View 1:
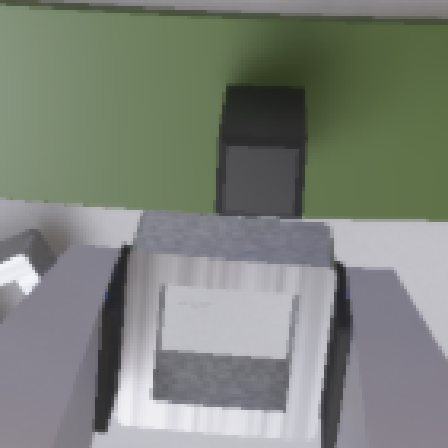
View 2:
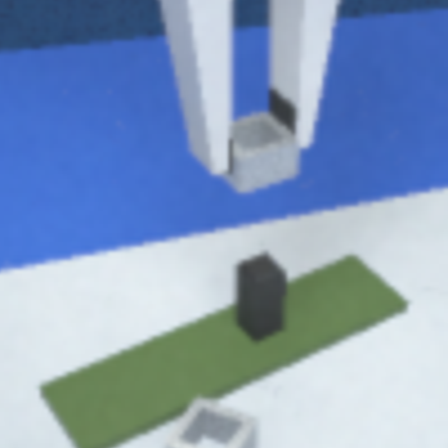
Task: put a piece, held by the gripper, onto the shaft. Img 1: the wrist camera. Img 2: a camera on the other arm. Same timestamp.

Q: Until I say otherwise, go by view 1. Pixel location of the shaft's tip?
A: x=260, y=180
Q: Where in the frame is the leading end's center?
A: x=228, y=300
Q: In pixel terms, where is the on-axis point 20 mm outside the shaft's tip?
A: x=257, y=240
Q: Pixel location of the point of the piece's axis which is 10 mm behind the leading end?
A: x=224, y=343
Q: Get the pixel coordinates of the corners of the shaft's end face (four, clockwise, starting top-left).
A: x=226, y=145, x=298, y=149, x=293, y=214, x=223, y=211
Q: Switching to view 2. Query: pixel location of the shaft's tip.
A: x=260, y=264
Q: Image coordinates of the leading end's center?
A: x=253, y=168
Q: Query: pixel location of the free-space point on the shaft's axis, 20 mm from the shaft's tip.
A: x=260, y=210
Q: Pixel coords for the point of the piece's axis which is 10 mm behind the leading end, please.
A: x=253, y=138
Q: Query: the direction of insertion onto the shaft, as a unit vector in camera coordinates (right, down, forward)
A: [-0.05, 0.87, 0.48]
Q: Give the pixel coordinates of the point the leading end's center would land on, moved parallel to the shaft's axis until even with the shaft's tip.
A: x=253, y=268
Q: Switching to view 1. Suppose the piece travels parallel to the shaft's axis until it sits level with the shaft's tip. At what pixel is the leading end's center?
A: x=240, y=181
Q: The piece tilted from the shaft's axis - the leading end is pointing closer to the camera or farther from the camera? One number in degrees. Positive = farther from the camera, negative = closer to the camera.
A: 0
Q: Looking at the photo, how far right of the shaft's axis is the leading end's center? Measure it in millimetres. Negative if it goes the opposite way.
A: -2.6
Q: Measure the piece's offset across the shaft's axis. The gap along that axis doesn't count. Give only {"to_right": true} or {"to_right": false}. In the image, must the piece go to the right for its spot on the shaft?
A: {"to_right": true}
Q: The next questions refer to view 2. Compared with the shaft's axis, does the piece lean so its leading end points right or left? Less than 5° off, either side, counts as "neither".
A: neither
